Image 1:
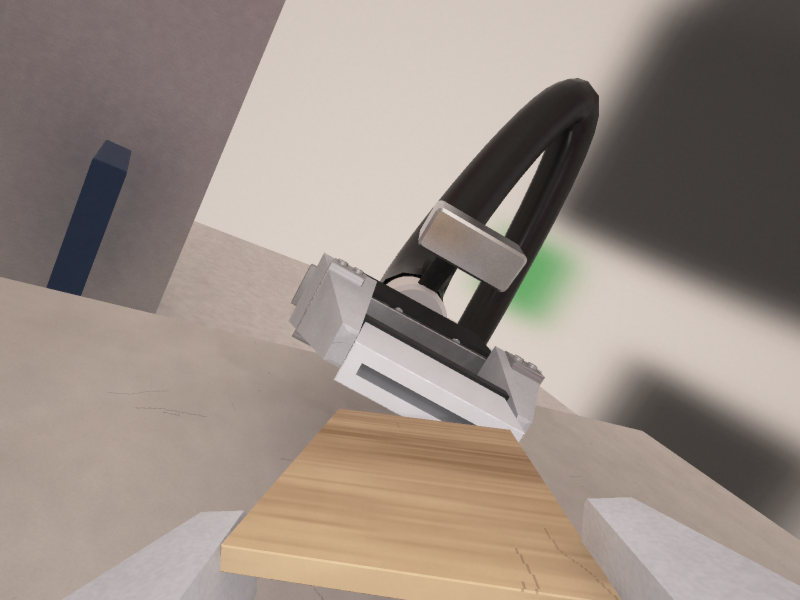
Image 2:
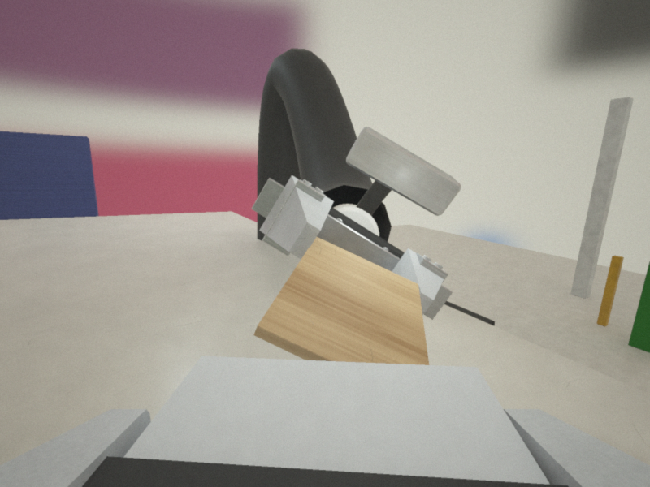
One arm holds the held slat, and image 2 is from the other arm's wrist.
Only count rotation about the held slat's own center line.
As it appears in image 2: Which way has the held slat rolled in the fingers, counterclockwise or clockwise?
Counterclockwise
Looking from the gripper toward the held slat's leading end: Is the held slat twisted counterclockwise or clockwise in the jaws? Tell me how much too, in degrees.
8° clockwise
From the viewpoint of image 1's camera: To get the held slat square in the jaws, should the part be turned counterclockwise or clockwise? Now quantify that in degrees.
8° counterclockwise
